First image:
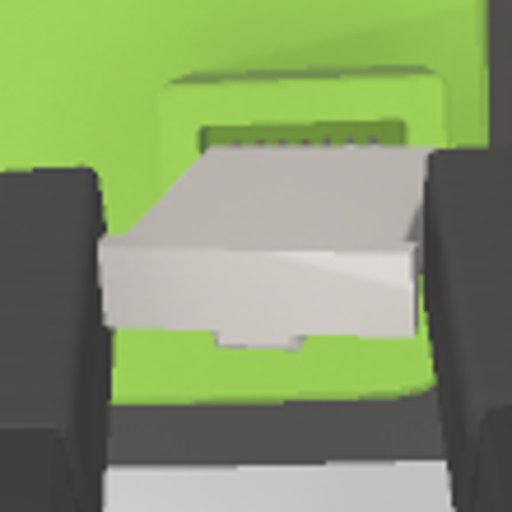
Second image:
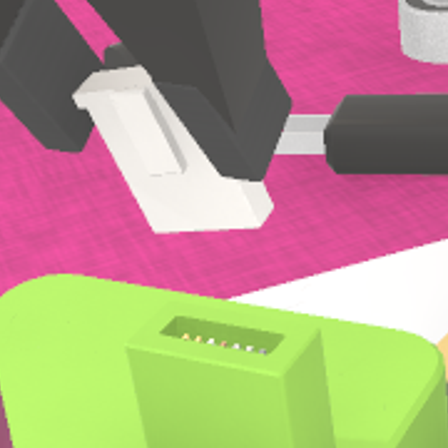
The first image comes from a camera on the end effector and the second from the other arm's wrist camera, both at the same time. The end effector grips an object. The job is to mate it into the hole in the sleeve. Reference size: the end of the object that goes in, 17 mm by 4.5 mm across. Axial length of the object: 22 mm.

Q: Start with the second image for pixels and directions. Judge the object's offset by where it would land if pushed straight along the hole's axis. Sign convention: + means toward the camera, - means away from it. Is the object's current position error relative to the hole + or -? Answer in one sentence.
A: The error is +.
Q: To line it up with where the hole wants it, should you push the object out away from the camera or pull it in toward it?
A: Push out
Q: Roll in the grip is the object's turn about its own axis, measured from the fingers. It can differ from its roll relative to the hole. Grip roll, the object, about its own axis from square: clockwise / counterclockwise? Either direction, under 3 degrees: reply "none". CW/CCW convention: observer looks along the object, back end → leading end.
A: none
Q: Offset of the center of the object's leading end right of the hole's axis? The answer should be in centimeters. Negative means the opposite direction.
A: 0.15
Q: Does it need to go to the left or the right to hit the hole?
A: left
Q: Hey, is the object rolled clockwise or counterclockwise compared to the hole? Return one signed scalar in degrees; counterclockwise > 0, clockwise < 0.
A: 0
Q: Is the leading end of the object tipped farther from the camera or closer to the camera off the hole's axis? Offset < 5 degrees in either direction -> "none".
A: none
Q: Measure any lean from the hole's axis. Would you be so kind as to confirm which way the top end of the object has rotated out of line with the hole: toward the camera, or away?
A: Toward
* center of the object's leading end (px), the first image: (325, 176)
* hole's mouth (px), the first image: (303, 152)
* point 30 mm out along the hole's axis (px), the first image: (296, 200)
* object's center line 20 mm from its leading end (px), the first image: (259, 279)
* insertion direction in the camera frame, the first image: [0.05, -0.13, 0.99]
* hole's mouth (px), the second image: (221, 334)
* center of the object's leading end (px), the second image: (213, 221)
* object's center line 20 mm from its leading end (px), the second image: (146, 89)
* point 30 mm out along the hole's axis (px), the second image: (186, 132)
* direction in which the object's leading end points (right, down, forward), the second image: [0.35, 0.78, 0.52]
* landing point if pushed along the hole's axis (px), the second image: (233, 336)
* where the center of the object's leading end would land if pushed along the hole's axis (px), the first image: (325, 151)
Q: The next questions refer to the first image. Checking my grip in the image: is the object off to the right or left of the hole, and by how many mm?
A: Right, 1.8 mm
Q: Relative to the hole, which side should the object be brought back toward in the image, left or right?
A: Left
